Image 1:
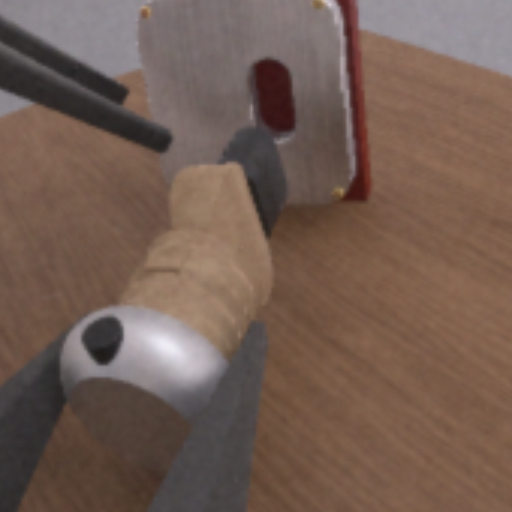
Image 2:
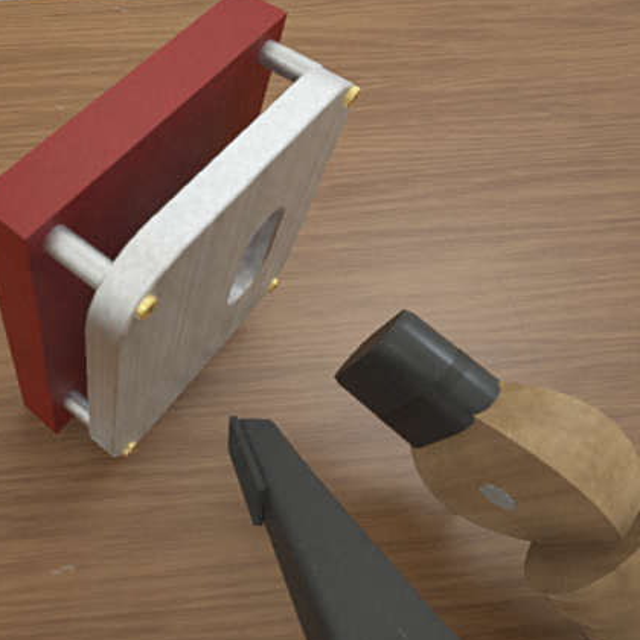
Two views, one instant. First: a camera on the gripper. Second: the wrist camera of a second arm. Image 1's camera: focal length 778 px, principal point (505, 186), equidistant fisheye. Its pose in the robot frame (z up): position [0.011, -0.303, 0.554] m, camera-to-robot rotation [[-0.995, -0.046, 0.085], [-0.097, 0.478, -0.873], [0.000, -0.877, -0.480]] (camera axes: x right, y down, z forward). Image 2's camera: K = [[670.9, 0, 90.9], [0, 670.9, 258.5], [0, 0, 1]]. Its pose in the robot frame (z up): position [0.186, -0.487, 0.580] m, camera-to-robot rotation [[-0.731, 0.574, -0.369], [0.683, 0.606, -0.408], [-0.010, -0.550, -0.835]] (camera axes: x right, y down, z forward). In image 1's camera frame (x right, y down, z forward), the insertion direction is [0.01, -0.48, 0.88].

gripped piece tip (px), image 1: (261, 165)
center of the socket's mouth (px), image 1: (271, 100)
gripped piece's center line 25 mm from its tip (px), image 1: (235, 216)
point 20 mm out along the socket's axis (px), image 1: (253, 126)
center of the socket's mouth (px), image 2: (255, 257)
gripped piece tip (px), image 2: (367, 345)
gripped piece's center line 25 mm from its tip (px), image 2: (471, 429)
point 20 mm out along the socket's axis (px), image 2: (338, 313)
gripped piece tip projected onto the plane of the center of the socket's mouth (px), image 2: (256, 270)
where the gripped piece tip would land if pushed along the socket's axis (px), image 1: (285, 126)
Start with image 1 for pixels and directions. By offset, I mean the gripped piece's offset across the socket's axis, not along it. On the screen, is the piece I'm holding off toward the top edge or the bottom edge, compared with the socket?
bottom
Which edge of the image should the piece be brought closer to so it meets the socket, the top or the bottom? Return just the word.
top
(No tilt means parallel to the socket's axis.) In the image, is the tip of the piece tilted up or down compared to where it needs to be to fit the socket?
up
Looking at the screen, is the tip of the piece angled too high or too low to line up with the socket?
Too high
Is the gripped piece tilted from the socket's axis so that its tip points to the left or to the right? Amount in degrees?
2° right
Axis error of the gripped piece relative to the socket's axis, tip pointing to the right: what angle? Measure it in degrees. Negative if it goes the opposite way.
2
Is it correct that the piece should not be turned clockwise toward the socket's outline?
No
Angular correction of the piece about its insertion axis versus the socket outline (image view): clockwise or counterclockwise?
clockwise
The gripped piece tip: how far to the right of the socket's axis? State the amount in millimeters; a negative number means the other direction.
3.5
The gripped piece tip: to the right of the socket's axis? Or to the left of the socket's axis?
right
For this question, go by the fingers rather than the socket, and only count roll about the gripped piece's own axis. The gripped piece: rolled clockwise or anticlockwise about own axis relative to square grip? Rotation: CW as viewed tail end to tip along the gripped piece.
anticlockwise
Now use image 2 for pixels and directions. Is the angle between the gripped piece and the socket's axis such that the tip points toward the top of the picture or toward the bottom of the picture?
up
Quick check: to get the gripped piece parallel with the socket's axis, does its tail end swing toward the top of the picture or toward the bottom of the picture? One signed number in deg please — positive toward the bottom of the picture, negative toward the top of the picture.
-6
